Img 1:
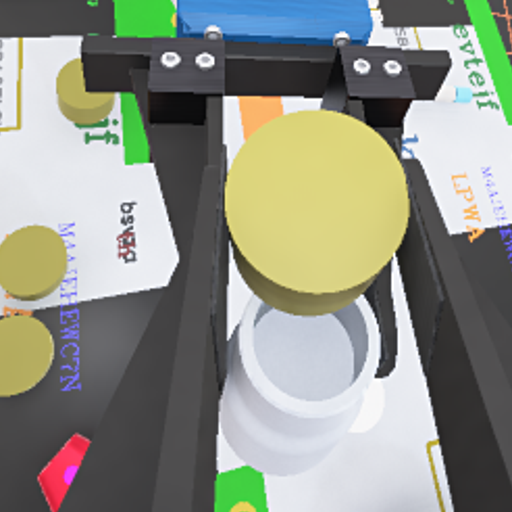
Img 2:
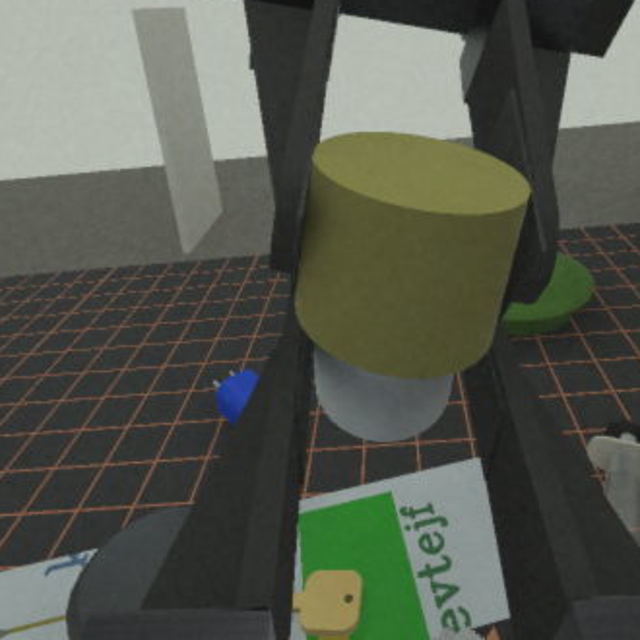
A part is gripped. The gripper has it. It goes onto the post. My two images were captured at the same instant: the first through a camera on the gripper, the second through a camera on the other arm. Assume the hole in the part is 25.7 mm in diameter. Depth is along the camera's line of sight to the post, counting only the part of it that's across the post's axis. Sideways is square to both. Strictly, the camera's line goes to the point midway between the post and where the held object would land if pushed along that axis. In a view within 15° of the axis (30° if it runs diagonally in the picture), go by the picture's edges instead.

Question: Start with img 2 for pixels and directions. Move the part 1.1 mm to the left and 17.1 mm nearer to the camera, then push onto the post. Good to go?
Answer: No. That move goes the wrong way. Swing the part's back end 6° to the left and 13° nearer to the camera, pivoting on its leading end. Move the part 1.1 mm to the left and 17.1 mm further from the camera. Then guide it straight on.

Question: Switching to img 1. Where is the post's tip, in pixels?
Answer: [311, 334]

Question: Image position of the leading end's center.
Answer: [308, 232]

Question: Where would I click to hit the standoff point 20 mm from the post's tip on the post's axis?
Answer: [333, 286]

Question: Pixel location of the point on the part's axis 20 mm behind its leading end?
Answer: [316, 199]

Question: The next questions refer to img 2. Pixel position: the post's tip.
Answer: [390, 251]

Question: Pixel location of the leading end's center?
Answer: [394, 310]

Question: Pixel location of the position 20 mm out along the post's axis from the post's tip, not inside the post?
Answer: [397, 156]

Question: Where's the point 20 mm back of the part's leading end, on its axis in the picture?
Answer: [417, 187]

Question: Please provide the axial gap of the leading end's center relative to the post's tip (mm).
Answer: 3.6 mm

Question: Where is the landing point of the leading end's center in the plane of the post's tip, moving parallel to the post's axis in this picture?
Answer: [392, 327]

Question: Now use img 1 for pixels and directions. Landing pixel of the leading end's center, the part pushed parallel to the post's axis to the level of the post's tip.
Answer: [305, 241]

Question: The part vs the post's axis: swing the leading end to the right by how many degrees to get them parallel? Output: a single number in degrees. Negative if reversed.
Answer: 0

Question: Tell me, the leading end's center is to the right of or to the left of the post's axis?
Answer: left

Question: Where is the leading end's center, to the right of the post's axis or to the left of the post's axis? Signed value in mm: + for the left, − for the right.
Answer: 7.2
